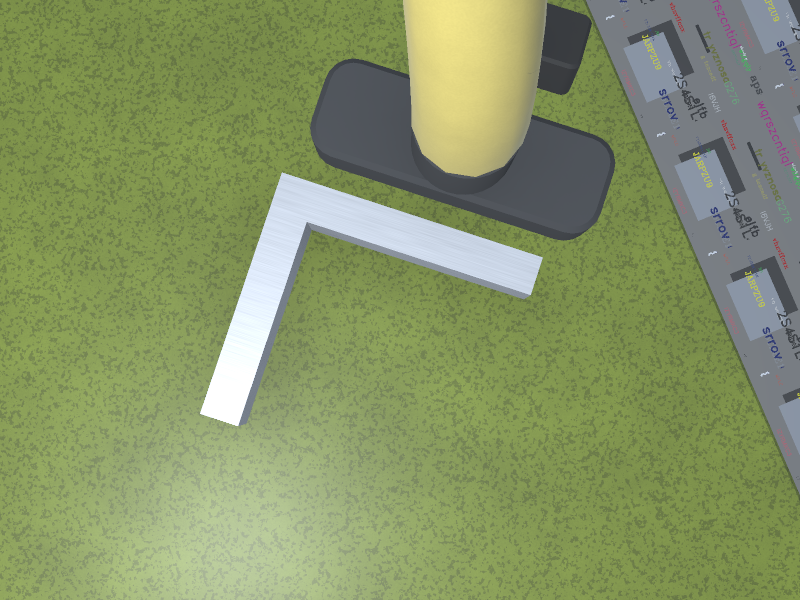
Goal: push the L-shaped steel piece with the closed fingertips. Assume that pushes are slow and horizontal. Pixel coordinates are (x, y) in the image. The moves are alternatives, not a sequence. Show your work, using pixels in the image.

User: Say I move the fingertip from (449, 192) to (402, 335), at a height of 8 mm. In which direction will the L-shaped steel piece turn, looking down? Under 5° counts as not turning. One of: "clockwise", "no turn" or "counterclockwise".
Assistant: Center of mass: (341, 272)
Looking along the push, its line passes 42 mm left of the center of mass.
Pushing on the left turns it clockwise.
Answer: clockwise

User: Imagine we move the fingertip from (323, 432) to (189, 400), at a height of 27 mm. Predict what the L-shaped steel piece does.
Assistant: Center of mass: (341, 272)
Looking along the push, its line passes 85 mm left of the center of mass.
Pushing on the left turns it clockwise.
Answer: It slides, and turns clockwise by about 15° (seen from above).

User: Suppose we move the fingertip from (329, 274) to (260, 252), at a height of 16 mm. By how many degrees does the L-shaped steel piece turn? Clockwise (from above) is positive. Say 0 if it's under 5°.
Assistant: Center of mass: (341, 272)
Looking along the push, its line passes 3 mm left of the center of mass.
That leaves almost no lever to turn it.
Answer: 0

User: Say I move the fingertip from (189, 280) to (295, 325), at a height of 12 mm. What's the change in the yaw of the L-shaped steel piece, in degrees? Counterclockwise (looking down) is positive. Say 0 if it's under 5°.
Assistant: Center of mass: (341, 272)
Looking along the push, its line passes 36 mm right of the center of mass.
Pushing on the right turns it counterclockwise.
Answer: 15

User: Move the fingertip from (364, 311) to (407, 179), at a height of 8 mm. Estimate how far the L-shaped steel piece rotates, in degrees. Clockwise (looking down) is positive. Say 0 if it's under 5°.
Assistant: Center of mass: (341, 272)
Looking along the push, its line passes 18 mm right of the center of mass.
Pushing on the right turns it counterclockwise.
Answer: -11

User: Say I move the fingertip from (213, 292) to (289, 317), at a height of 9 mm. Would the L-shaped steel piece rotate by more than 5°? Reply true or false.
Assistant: Center of mass: (341, 272)
Looking along the push, its line passes 32 mm right of the center of mass.
Pushing on the right turns it counterclockwise.
Answer: true

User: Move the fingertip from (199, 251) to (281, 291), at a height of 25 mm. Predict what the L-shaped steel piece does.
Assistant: Center of mass: (341, 272)
Looking along the push, its line passes 23 mm right of the center of mass.
Pushing on the right turns it counterclockwise.
Answer: It slides, and turns counterclockwise by about 5° (seen from above).

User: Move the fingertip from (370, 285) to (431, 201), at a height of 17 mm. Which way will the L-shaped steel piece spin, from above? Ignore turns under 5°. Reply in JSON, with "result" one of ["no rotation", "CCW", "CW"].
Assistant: Center of mass: (341, 272)
Looking along the push, its line passes 17 mm right of the center of mass.
Pushing on the right turns it counterclockwise.
Answer: {"result": "CCW"}
